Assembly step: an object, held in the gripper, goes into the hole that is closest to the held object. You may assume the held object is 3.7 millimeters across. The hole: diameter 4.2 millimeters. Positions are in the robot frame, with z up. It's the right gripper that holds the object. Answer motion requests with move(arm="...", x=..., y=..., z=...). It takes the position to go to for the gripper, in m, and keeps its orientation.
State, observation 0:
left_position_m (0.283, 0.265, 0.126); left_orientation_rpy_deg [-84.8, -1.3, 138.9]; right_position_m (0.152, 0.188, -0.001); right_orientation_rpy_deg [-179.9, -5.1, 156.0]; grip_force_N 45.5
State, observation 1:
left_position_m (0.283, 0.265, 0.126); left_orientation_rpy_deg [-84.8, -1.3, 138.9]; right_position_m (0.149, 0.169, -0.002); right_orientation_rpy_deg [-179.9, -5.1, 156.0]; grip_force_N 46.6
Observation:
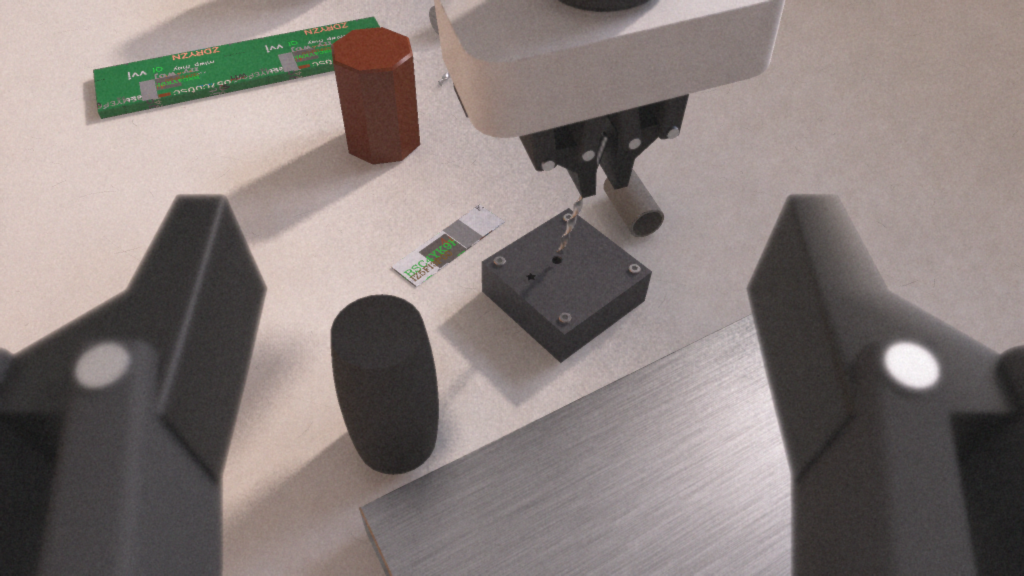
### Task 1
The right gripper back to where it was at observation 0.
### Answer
move(arm="right", x=0.152, y=0.188, z=-0.001)

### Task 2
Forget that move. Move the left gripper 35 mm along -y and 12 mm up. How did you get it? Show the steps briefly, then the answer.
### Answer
Now at (0.283, 0.265, 0.126)
Move by (0.000, -0.035, 0.012)
x: 0.283 + 0.000 = 0.283
y: 0.265 - 0.035 = 0.230
z: 0.126 + 0.012 = 0.138
=> move(arm="left", x=0.283, y=0.230, z=0.138)
